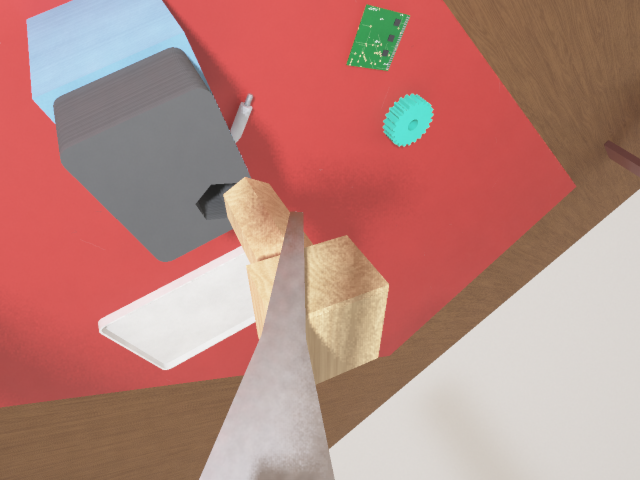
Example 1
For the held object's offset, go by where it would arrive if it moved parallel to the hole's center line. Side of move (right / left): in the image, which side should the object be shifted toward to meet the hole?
Left
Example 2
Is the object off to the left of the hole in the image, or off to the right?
It's off to the right.
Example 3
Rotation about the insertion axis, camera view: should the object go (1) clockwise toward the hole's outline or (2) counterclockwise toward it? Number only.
2
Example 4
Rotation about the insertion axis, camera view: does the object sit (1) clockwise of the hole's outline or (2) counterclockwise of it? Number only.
1
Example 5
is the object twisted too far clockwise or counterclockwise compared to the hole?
clockwise
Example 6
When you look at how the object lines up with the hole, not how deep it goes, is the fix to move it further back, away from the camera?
Yes
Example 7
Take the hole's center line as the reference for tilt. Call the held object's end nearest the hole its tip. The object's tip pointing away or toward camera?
away
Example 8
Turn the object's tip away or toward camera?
toward
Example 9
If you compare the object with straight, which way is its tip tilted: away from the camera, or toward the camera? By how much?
Away from the camera, 11.1 degrees
